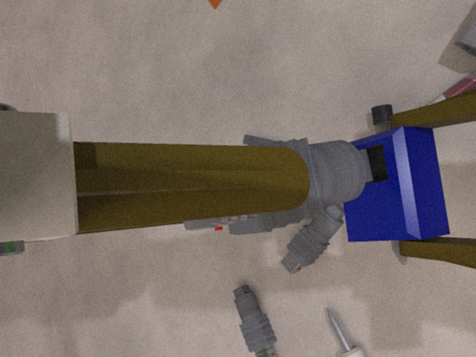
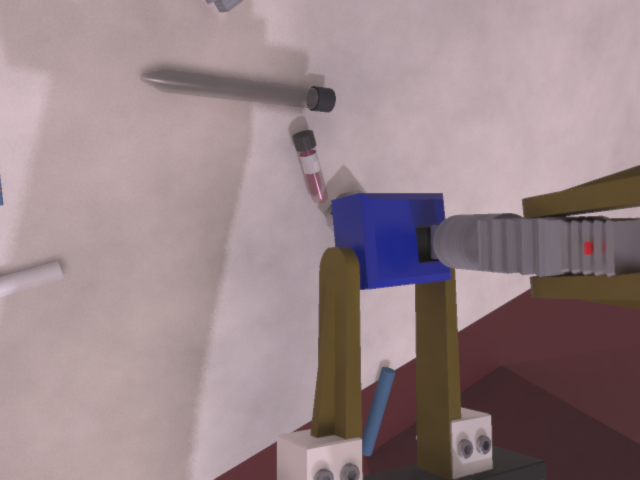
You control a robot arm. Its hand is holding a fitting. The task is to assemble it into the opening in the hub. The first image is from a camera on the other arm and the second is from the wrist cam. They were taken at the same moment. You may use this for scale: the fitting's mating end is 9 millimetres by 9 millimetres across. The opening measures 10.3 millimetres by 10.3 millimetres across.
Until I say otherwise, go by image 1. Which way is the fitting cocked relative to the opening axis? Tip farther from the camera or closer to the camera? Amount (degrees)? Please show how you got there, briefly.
If it were straight, the fitting would be seen about 42° from end-on
It's seen about 36° from end-on
Its rear end leans 42 - 36 = 6° closer to the camera, so its tip points farther from the camera
Final answer: 6 deg farther
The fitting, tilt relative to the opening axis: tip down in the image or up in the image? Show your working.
Tip at (356, 167)
10 mm back along its center line: (335, 172)
If it were straight, that would be at (331, 168)
The difference has a component of 4.0 px down in the image
At about 3.66 px/mm, that's 4.0 / 3.66 = 1.1 mm
Its rear end leans asin(1.1 / 10) = 6° that way, so its tip points up in the image
Final answer: up
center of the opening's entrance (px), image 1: (370, 165)
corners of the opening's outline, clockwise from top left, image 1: (354, 151), (382, 144), (387, 179), (359, 184)
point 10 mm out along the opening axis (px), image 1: (346, 165)
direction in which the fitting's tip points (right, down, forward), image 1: [0.77, -0.14, 0.62]
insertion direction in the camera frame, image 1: [0.85, -0.03, 0.53]
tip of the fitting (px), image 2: (443, 241)
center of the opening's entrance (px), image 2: (431, 243)
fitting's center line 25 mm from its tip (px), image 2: (510, 243)
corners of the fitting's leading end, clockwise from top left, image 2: (430, 226), (455, 225), (456, 255), (431, 257)
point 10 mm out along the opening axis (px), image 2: (456, 240)
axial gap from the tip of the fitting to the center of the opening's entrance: 5.6 mm
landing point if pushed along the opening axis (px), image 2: (429, 242)
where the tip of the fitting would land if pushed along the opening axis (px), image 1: (370, 167)
